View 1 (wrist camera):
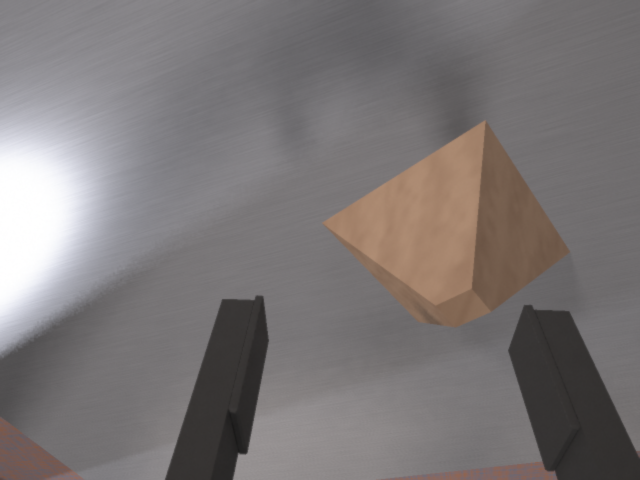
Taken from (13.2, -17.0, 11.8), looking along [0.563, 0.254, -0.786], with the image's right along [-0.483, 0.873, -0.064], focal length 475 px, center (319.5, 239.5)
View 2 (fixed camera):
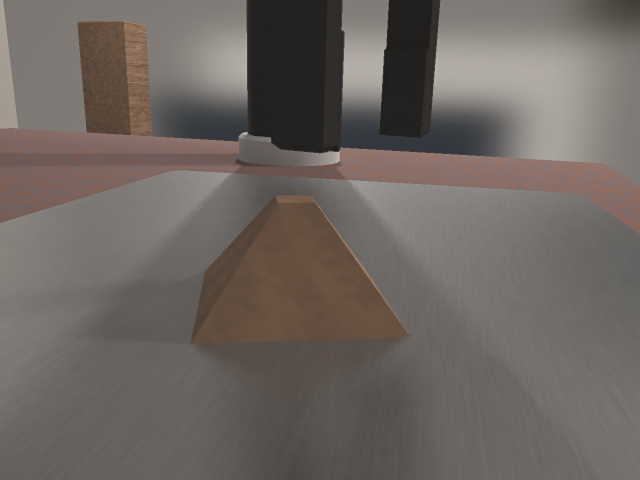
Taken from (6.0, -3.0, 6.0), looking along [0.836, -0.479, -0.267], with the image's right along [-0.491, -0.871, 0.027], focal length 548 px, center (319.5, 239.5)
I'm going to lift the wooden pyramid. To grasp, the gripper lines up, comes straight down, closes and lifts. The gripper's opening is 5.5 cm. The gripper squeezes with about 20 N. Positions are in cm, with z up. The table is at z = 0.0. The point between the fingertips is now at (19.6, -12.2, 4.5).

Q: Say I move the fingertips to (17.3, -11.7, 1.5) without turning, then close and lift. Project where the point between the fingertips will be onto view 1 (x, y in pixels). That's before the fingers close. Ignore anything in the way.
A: (451, 186)

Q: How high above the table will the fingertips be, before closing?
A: 1.5 cm

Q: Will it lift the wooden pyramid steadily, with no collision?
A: No

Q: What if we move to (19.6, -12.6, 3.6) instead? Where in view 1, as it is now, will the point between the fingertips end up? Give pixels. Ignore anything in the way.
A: (370, 283)

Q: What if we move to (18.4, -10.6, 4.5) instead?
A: (480, 318)

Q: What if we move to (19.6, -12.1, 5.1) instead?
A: (393, 345)

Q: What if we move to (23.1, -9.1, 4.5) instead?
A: (408, 433)
